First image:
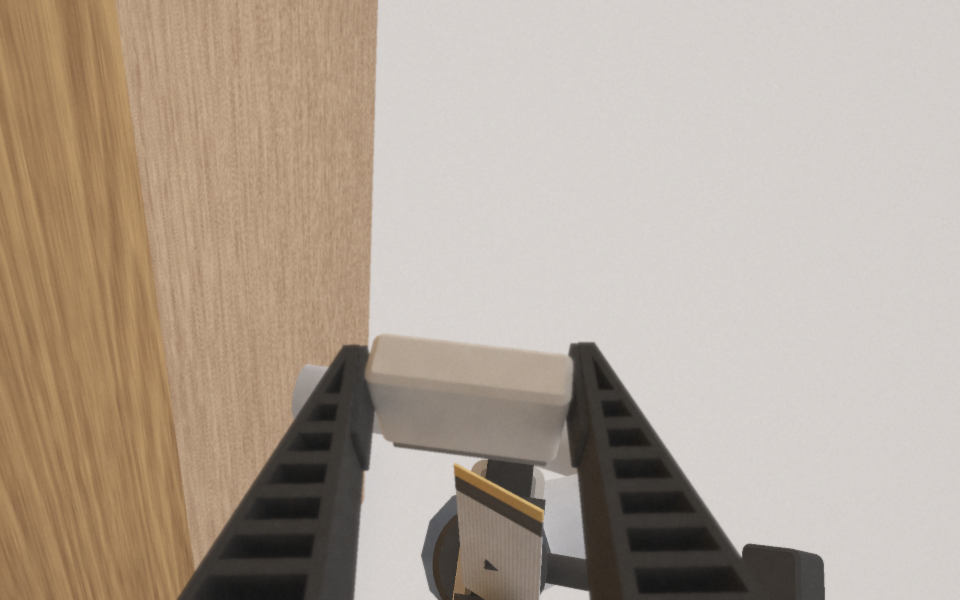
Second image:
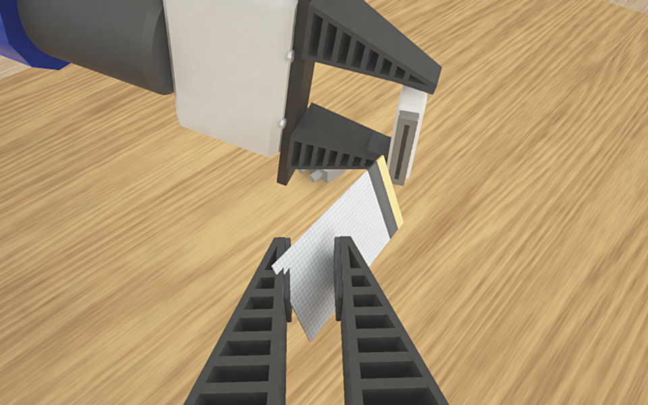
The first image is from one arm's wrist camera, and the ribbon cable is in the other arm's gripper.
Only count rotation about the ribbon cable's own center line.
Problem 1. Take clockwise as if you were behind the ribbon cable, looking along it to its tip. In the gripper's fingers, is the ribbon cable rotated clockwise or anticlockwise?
Anticlockwise
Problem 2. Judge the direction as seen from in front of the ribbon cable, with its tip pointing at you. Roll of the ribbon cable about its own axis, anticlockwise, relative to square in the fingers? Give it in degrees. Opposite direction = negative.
-23.8
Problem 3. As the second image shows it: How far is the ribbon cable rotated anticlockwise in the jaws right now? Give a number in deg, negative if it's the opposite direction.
+23.8
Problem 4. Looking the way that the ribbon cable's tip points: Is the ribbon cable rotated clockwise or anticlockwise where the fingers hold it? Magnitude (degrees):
Anticlockwise, 23.8°
